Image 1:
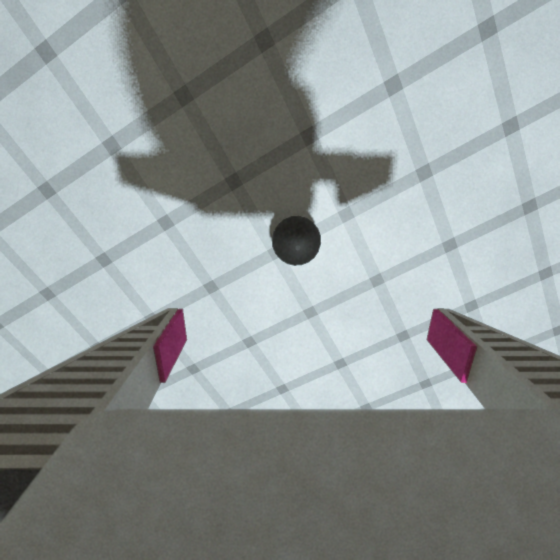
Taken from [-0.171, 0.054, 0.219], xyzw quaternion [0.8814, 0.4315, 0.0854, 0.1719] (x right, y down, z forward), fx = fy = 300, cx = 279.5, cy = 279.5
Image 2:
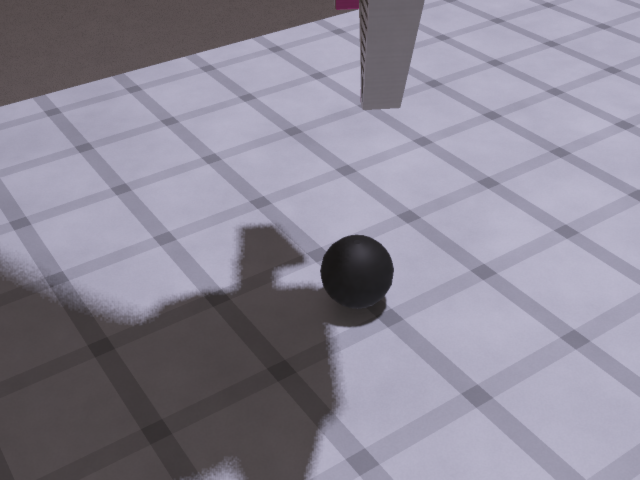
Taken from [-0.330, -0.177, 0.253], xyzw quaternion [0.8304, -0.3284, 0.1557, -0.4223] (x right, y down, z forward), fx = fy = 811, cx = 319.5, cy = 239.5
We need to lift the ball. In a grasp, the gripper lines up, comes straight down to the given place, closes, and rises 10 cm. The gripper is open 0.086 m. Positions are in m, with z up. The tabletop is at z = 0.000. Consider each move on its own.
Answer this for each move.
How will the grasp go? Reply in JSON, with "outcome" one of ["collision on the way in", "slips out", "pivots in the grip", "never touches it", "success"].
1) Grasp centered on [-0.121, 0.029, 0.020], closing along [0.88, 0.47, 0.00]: {"outcome": "success"}
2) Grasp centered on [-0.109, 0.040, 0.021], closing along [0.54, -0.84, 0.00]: {"outcome": "slips out"}
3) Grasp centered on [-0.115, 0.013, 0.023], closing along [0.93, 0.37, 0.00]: {"outcome": "slips out"}
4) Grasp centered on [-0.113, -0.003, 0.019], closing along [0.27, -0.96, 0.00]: {"outcome": "collision on the way in"}
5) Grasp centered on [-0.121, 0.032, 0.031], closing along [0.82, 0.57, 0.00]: {"outcome": "slips out"}
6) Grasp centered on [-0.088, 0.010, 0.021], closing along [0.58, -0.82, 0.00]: {"outcome": "collision on the way in"}
